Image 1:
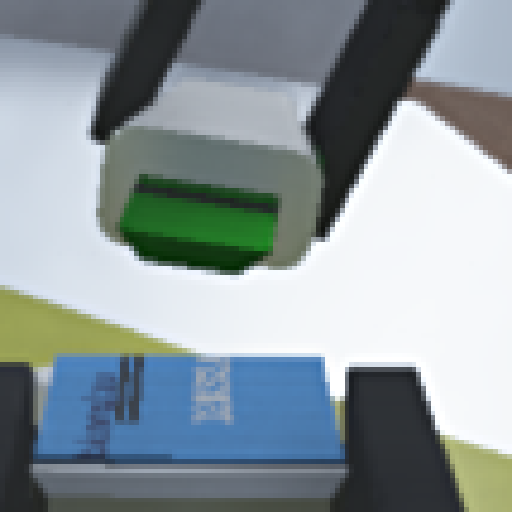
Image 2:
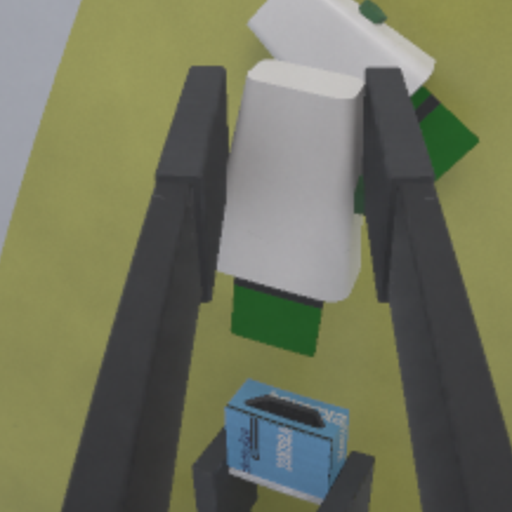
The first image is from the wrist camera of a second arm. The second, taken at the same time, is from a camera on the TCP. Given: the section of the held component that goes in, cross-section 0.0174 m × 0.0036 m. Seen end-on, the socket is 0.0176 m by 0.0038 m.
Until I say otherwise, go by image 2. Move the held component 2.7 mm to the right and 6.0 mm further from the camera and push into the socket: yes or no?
No. Tilt the held component's tail end 5° to the left and 3° further from the camera, pivoting on its tip. Roll it 7° clockwise, as seen from its tail end. Then make that move, and guide it straight in.
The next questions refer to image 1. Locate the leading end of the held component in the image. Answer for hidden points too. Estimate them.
(191, 255)
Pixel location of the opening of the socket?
(189, 410)
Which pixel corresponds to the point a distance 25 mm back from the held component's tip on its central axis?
(211, 186)
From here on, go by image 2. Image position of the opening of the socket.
(287, 409)
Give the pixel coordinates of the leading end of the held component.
(274, 340)
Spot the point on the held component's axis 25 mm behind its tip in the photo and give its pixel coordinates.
(286, 240)
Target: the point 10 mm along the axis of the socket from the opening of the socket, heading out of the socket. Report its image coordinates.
(287, 378)
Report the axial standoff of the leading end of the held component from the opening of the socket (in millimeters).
25.7
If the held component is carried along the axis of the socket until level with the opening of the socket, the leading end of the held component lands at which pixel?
(274, 428)
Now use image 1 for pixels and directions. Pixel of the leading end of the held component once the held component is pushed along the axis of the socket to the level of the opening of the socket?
(191, 347)
